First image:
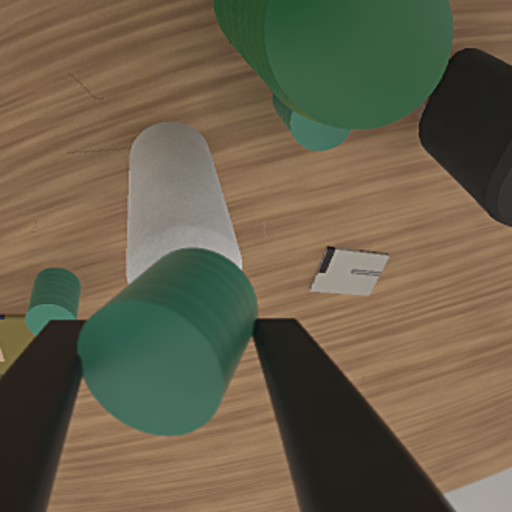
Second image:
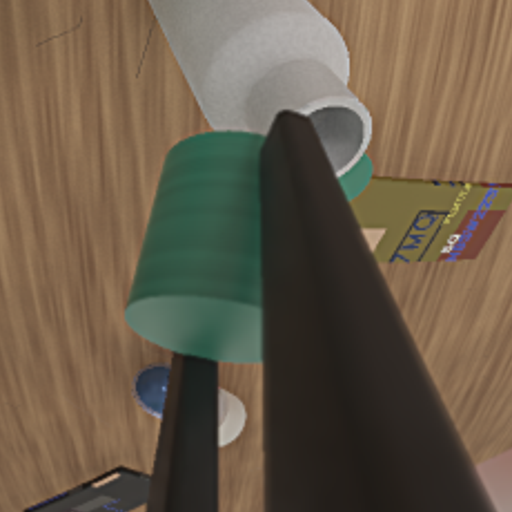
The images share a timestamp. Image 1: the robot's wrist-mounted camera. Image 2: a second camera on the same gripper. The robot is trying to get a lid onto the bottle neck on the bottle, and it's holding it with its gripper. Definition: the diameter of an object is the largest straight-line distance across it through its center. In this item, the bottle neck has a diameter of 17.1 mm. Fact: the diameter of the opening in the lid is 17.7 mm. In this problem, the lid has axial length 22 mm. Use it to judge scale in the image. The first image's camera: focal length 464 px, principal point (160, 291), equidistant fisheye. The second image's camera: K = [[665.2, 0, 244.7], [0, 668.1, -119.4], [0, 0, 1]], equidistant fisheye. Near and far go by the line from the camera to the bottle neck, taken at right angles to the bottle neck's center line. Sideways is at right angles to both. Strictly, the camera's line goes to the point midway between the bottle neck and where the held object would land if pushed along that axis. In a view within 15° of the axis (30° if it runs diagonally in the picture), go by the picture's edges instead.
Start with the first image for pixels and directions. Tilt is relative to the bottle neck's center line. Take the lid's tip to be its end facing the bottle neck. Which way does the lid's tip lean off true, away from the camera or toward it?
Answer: Away
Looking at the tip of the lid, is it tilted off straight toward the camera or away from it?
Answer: Away
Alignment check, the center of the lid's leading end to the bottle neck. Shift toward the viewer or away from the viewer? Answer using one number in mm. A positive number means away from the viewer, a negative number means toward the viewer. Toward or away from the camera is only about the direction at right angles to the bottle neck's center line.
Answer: 17
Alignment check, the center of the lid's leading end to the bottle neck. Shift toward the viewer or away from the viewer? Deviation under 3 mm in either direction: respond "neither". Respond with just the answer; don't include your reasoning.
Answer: Away
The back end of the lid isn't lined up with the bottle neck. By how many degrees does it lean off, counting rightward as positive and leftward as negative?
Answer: -21°
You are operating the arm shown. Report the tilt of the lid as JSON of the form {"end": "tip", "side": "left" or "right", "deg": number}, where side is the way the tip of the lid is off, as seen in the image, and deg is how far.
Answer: {"end": "tip", "side": "right", "deg": 21}
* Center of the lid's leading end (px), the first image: (198, 305)
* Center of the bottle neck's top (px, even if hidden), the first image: (192, 332)
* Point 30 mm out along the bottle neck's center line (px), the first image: (207, 461)
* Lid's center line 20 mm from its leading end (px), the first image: (152, 365)
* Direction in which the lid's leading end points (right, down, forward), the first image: [0.37, -0.37, 0.85]
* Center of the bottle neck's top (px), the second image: (323, 144)
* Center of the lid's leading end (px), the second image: (242, 177)
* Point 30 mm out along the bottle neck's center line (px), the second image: (425, 275)
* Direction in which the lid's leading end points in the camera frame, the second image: [0.12, -0.50, 0.86]
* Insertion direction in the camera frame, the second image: [-0.32, -0.23, 0.92]
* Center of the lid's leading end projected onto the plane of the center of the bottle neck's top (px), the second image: (220, 136)
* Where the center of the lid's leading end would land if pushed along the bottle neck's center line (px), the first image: (193, 268)
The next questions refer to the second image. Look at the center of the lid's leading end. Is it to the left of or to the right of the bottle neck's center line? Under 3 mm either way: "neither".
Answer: Left
